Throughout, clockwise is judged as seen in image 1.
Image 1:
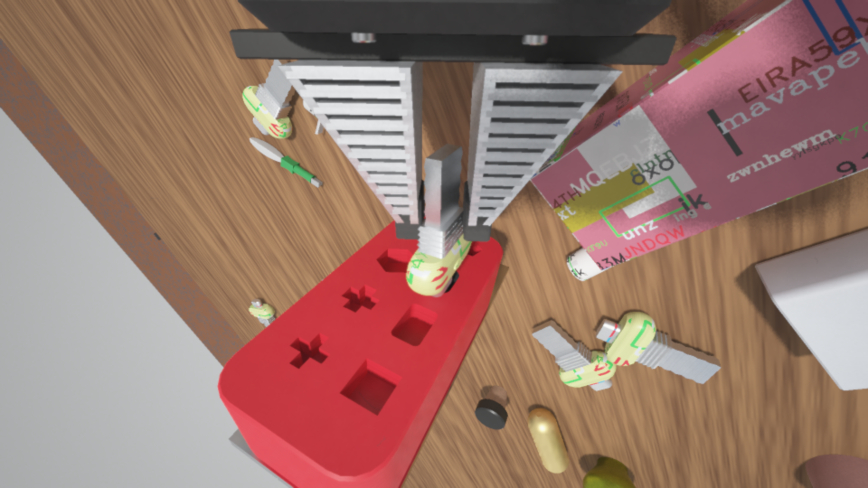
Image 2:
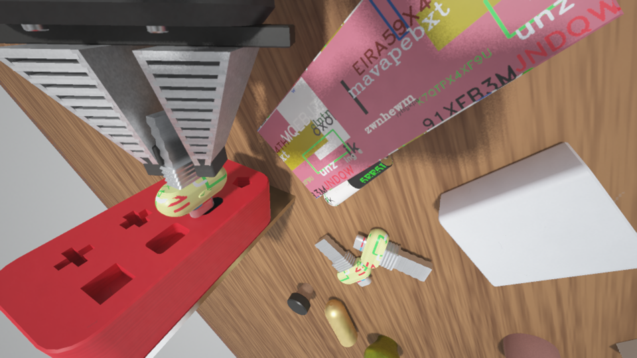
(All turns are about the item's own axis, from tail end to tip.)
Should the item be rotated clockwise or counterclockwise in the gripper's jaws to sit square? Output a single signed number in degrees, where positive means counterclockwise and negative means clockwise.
+24
